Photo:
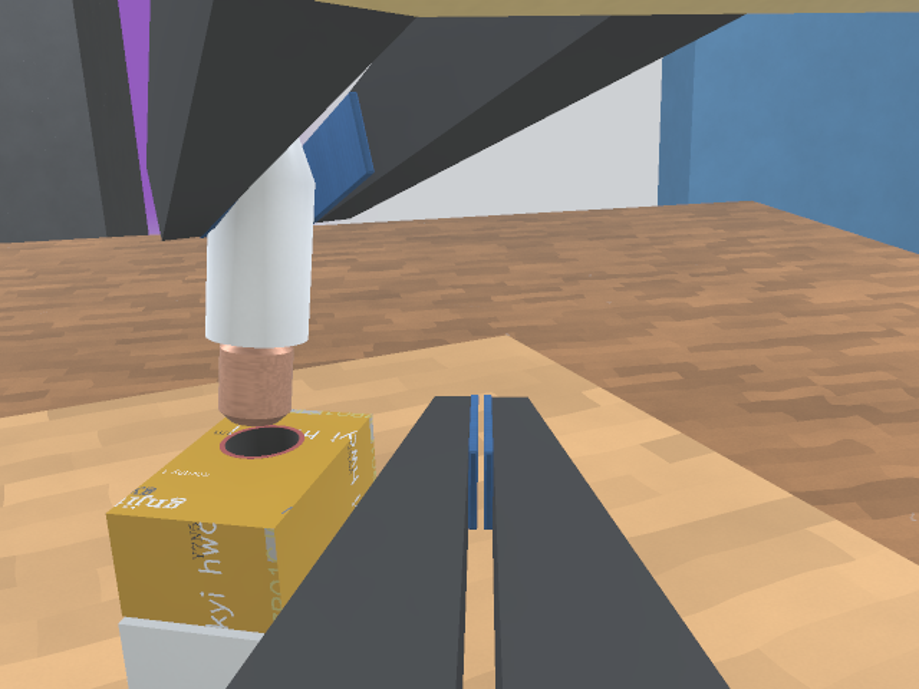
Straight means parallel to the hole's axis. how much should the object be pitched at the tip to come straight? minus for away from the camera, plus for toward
-4°

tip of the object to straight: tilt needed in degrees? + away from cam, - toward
+4°

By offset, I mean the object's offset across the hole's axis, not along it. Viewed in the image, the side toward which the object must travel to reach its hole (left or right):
Right

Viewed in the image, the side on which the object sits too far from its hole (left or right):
Left

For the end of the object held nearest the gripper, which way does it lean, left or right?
right

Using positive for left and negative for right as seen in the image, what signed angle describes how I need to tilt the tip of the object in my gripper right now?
-7°

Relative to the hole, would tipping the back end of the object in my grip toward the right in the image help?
No
